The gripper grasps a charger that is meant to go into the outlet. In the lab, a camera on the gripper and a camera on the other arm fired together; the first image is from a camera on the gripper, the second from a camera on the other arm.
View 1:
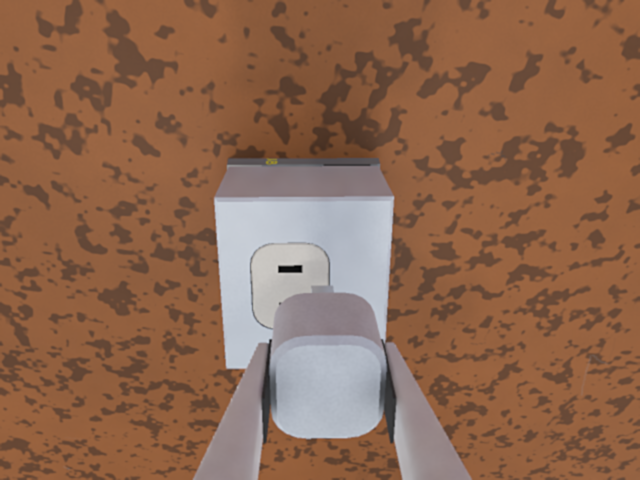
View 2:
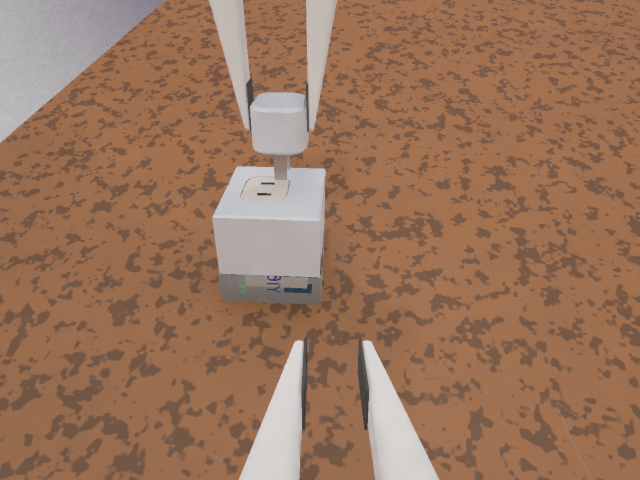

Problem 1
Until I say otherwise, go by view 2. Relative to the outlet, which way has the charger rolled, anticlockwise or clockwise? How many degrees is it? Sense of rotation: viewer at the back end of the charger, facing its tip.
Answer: 0 degrees

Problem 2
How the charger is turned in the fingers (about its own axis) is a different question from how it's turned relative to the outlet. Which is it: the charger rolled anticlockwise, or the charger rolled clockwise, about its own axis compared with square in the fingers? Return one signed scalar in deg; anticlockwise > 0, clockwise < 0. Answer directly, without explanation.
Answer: 0

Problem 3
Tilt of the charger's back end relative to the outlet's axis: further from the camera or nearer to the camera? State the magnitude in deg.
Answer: 0 degrees

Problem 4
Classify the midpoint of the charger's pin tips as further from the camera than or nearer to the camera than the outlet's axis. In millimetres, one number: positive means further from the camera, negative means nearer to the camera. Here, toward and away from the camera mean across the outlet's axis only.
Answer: -2.8

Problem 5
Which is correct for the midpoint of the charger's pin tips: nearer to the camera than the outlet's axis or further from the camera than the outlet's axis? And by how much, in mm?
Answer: 2.8 mm nearer

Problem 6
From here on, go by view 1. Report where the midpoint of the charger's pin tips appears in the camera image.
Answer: [321, 306]

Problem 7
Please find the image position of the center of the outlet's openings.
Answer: [290, 287]

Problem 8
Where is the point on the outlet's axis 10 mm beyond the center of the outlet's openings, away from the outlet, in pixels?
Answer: [289, 304]

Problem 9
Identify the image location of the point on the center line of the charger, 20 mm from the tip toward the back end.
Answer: [324, 346]

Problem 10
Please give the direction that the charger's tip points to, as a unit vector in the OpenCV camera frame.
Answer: [-0.02, -0.37, 0.93]

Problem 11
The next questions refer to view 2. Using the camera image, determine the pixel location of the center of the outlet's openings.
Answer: [265, 188]

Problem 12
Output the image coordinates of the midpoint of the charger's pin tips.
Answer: [282, 174]

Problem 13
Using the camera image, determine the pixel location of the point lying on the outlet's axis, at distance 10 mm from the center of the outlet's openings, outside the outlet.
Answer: [264, 171]

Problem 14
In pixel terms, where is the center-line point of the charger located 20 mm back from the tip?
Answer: [281, 137]

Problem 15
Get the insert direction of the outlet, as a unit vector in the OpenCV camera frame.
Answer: [-0.01, 0.84, 0.54]

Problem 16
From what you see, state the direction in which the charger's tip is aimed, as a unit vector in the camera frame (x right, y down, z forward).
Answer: [-0.01, 0.84, 0.54]

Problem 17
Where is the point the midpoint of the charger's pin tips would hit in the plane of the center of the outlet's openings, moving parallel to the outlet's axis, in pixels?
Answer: [283, 190]

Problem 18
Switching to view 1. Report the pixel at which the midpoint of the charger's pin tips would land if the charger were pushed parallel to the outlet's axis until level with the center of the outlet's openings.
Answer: [320, 291]
